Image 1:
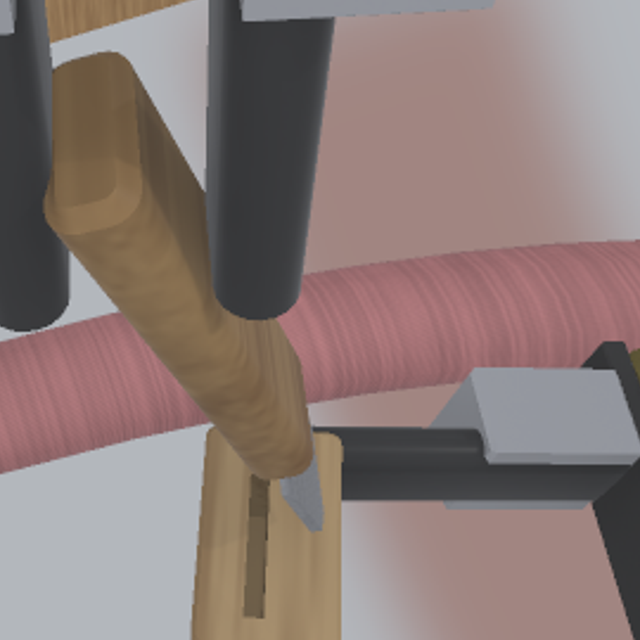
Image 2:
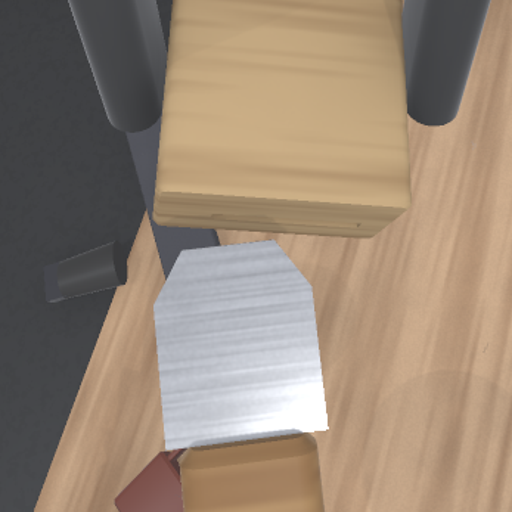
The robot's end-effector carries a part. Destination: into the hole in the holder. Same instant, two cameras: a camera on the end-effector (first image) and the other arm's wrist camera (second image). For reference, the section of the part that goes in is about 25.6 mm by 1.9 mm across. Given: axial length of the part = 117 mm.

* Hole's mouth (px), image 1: [257, 543]
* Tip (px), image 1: [315, 472]
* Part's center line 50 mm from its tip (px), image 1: [246, 371]
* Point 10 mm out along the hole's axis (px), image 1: [258, 519]
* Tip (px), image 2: [228, 245]
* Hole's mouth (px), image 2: [286, 220]
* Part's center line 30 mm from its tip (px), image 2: [247, 437]
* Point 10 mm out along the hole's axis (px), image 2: [285, 277]
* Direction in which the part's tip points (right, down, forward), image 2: [-0.11, -0.98, 0.14]
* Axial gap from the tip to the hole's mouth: 7.1 mm
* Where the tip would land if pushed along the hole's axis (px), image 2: [230, 202]
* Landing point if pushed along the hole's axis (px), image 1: [313, 490]
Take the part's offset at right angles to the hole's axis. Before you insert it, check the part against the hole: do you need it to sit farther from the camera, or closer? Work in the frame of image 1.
Closer
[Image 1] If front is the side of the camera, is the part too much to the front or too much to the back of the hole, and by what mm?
Too much to the back, 11.9 mm.
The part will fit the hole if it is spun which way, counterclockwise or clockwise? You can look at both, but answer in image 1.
clockwise
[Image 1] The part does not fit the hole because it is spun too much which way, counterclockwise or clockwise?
counterclockwise
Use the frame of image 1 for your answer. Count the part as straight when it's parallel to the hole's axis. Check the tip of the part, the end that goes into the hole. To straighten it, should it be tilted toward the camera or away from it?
Toward the camera
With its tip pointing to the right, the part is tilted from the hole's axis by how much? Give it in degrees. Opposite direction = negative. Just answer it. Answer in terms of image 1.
+14.2
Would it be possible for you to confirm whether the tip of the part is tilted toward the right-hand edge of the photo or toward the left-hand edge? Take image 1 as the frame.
It is tilted toward the right-hand edge.
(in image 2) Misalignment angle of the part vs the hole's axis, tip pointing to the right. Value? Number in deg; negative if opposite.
-8.2
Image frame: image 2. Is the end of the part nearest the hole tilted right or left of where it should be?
left
